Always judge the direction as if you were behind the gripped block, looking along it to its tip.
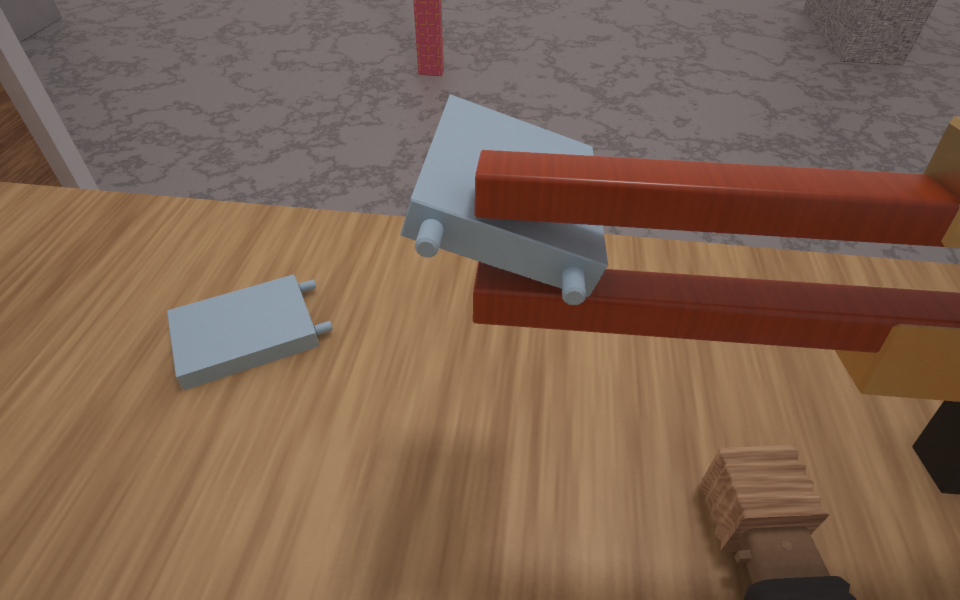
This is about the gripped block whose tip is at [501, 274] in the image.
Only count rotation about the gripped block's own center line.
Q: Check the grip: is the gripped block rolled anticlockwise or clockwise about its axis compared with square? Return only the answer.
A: anticlockwise

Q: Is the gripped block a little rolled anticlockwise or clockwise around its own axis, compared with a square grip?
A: anticlockwise
